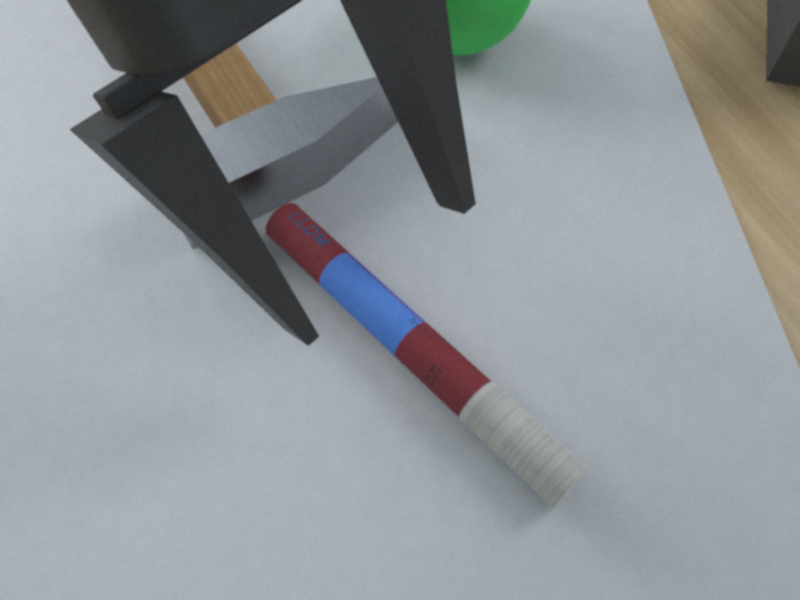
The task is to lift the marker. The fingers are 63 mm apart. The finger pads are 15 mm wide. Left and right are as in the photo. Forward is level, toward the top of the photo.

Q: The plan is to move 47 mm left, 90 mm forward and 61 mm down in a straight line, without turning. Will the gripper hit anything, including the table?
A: Yes.
